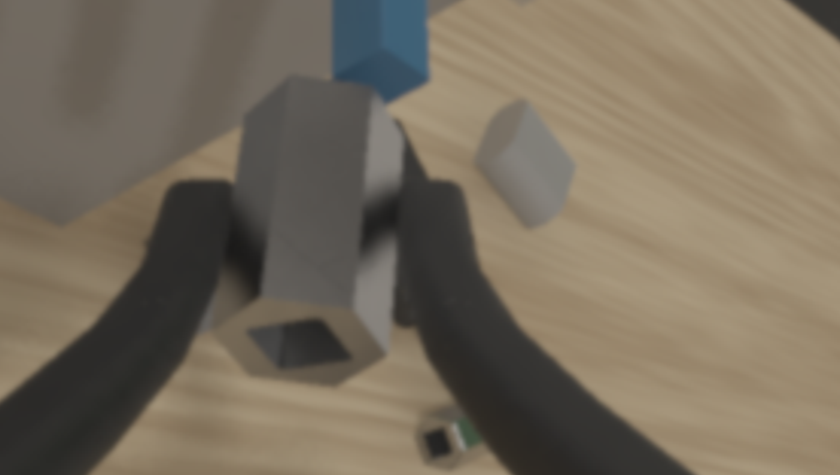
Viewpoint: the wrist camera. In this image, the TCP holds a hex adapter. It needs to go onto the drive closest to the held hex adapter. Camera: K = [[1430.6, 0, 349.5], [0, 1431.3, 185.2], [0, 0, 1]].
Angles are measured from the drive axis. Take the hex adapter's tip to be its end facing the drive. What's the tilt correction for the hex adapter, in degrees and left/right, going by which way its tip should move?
4.3° left
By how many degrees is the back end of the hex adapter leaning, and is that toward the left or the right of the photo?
4.3°, toward the left.
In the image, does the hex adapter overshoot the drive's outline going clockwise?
Yes.
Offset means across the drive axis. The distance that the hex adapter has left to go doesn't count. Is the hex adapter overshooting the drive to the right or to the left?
left
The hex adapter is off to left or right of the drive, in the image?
Left
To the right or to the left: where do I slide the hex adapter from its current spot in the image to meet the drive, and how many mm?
To the right, 4.9 mm
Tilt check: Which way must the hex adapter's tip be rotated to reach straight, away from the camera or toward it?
The tip must be rotated 4.2° toward the camera.
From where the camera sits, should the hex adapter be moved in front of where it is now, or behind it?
in front
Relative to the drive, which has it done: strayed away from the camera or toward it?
away
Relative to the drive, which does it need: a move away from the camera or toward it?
toward
